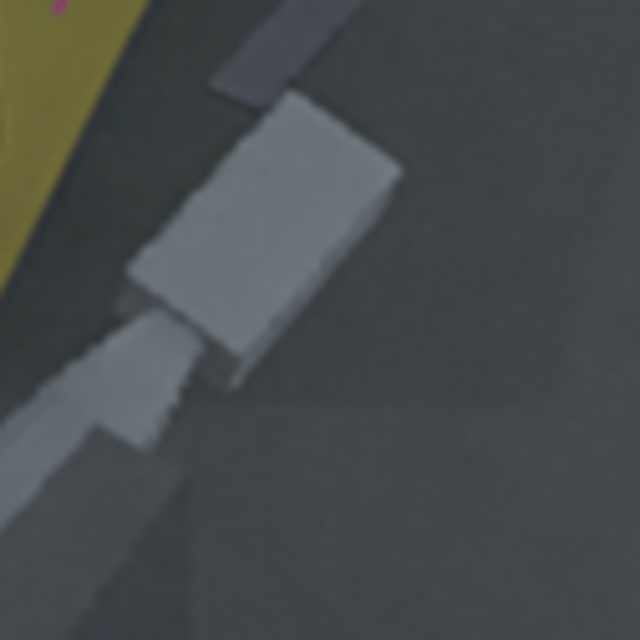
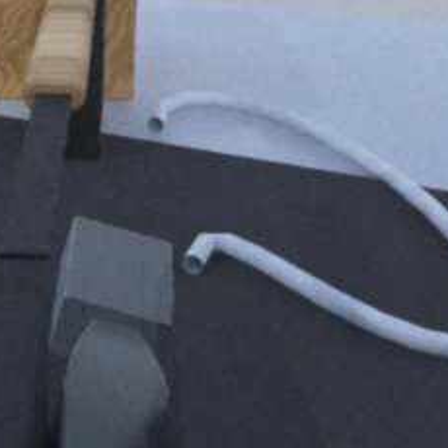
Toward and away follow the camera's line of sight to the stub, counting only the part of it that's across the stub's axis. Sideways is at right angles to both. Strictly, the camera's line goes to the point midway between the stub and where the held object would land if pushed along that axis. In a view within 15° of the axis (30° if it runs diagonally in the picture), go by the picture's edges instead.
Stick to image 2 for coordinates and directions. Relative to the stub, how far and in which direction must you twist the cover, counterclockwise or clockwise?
Twist it 15° counterclockwise.
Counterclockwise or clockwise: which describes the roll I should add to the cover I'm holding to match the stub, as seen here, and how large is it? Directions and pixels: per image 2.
Counterclockwise, 15°.
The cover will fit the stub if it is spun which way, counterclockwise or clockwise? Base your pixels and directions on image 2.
counterclockwise
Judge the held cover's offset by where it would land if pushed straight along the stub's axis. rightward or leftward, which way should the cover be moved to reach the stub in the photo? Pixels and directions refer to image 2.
leftward
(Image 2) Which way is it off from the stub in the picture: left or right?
Right
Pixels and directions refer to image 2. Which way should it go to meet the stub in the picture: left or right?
Left
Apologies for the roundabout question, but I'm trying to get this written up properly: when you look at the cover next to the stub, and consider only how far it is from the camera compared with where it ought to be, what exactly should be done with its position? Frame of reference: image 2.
Move it farther from the camera
